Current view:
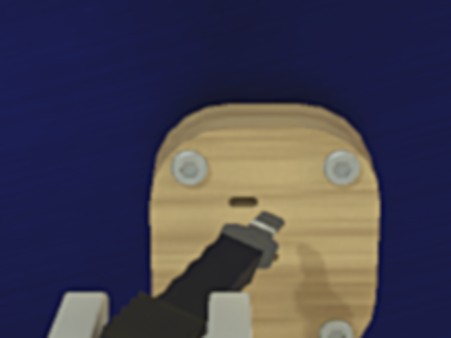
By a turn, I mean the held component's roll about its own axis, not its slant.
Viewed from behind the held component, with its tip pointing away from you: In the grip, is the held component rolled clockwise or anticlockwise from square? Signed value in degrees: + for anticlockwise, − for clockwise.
-21
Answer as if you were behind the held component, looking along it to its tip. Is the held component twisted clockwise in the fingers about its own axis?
yes
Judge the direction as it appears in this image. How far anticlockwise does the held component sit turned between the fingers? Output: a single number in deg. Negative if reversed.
-21
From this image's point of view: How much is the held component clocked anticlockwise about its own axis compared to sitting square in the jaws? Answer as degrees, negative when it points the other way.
-21
